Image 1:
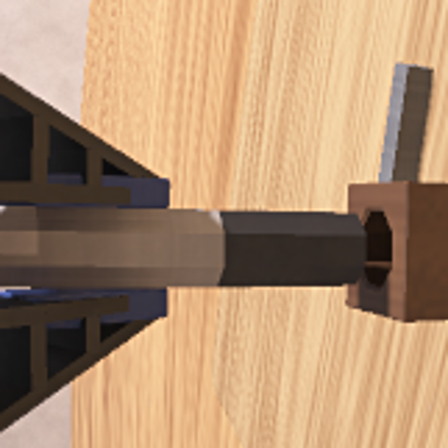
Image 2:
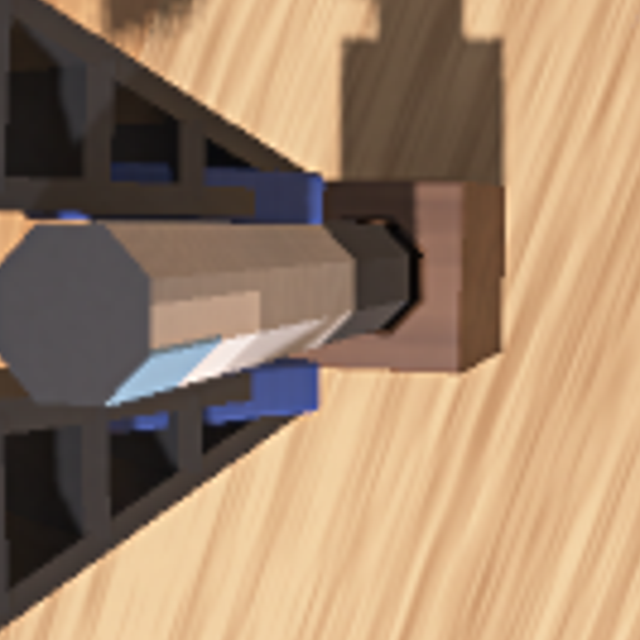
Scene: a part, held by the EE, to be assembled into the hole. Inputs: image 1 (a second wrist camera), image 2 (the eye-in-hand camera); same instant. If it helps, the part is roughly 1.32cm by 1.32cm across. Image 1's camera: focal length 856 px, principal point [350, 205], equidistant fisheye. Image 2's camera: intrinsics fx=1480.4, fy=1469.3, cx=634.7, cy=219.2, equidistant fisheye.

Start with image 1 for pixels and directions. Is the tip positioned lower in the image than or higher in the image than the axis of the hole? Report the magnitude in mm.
0.0 mm
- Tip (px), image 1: [350, 248]
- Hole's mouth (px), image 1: [373, 248]
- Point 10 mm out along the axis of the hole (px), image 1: [323, 248]
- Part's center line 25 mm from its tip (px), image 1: [218, 248]
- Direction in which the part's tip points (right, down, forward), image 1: [0.91, 0.02, 0.42]
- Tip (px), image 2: [357, 276]
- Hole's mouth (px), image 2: [367, 274]
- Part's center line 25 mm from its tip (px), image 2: [297, 284]
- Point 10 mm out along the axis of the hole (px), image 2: [346, 277]
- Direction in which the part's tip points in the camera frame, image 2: [0.08, 0.00, 1.00]
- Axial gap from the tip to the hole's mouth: 4.7 mm
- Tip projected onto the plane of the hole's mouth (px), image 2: [367, 274]
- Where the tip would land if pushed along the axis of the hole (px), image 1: [373, 248]
